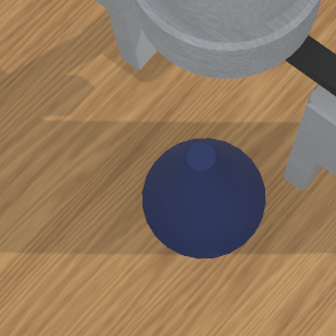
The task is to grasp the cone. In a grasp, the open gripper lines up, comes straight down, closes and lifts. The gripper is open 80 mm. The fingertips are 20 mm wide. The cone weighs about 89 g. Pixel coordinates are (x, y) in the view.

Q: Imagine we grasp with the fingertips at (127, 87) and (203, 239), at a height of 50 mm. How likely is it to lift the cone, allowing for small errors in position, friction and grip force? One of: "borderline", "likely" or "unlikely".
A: borderline
